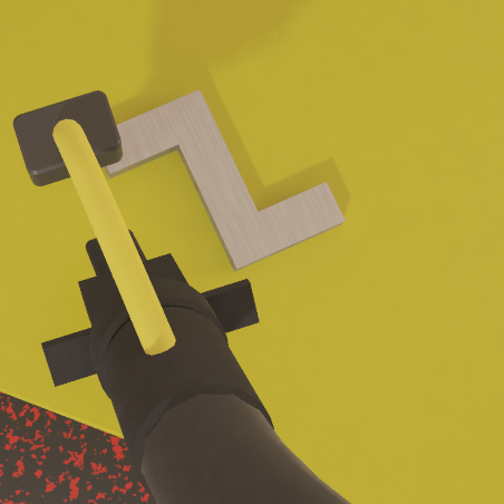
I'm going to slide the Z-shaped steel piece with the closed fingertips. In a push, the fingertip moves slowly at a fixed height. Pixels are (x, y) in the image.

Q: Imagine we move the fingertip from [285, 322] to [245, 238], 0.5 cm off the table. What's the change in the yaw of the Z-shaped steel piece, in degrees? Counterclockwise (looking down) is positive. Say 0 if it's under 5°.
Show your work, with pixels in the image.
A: In the image, it goes mostly up.
The center of mass is at [217, 180].
The push's line passes through the center of mass.
Pushing up, through the center of mass, slides it with almost no turn.
Answer: 0
